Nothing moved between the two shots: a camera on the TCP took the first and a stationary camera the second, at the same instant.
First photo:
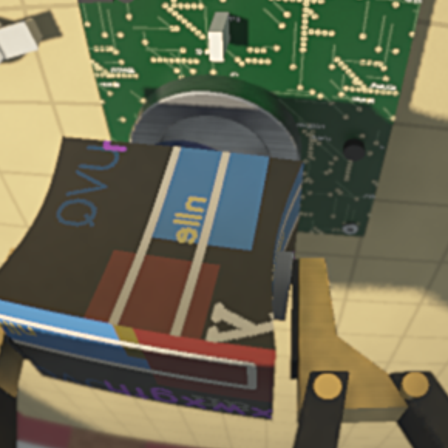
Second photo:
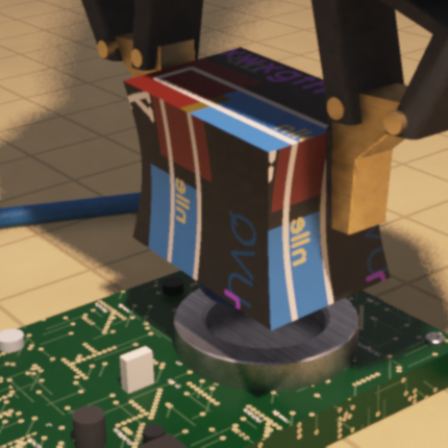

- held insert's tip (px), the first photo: (190, 183)
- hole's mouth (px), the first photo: (212, 161)
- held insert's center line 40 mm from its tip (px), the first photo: (143, 331)
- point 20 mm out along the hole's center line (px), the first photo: (199, 221)
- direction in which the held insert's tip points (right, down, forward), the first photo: [0.11, -0.73, 0.67]
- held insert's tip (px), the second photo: (256, 279)
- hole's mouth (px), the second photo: (265, 315)
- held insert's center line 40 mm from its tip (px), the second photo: (253, 127)
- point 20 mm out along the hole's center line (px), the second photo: (264, 242)
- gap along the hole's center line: 12.7 mm
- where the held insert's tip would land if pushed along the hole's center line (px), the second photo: (257, 326)
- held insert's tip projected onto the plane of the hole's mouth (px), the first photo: (199, 146)
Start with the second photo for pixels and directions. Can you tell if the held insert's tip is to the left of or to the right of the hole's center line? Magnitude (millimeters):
left, 2.1 mm
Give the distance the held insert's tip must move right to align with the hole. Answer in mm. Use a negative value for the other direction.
2.1
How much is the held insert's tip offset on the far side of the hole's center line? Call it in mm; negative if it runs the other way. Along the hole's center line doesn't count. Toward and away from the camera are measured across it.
-5.5
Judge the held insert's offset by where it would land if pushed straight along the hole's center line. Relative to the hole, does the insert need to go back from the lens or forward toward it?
Back from the lens, 5.5 mm.
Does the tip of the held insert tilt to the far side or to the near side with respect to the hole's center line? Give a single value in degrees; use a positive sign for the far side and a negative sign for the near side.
4
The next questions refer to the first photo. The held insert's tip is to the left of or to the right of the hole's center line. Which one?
left
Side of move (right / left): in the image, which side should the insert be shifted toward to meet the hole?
Right
